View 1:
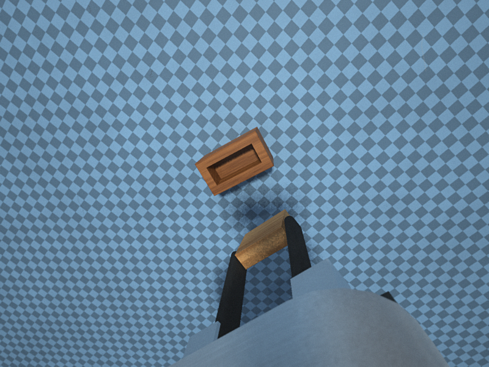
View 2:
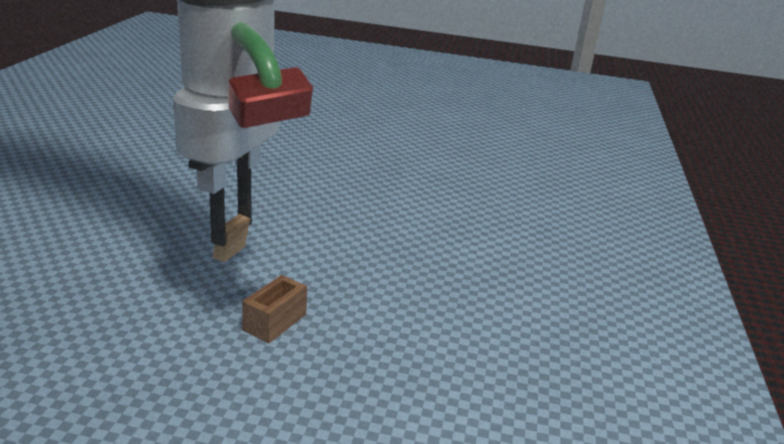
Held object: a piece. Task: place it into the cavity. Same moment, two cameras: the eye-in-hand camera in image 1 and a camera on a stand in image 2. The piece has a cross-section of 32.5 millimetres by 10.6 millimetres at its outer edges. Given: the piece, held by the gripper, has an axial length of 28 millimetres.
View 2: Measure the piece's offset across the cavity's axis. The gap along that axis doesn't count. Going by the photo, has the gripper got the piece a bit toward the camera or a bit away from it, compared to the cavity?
A bit away from the camera, 24.2 mm.
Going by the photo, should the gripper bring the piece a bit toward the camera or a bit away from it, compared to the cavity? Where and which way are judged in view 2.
A bit toward the camera, 24.2 mm.
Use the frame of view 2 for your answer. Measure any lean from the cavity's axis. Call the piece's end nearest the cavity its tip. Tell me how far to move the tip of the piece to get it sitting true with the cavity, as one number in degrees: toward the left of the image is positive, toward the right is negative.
-9°
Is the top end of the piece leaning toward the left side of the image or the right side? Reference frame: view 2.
Right side
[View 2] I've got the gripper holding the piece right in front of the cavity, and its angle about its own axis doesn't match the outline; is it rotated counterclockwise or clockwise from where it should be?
It's rotated 10° counterclockwise from where it should be.
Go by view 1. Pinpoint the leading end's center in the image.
[269, 228]
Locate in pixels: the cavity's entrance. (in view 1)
[233, 165]
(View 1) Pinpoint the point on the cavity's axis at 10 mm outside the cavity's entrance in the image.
[231, 168]
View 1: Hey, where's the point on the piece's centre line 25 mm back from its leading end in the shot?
[263, 246]
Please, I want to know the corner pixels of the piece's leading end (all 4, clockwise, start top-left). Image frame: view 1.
[245, 234], [285, 208], [294, 222], [254, 246]
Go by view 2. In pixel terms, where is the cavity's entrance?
[275, 293]
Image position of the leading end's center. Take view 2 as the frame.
[229, 252]
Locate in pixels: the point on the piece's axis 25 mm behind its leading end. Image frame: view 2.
[233, 226]
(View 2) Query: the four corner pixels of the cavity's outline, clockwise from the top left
[253, 300], [282, 279], [296, 286], [268, 306]
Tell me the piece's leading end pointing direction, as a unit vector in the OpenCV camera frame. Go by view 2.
[-0.24, 0.86, 0.45]
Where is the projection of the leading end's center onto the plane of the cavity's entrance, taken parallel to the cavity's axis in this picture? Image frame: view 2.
[229, 277]
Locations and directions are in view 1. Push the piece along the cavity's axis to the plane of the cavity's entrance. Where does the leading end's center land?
[269, 212]
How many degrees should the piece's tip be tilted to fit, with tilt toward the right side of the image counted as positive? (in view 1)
-8°
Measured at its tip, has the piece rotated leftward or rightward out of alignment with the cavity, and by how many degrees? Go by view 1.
Rightward, 8°
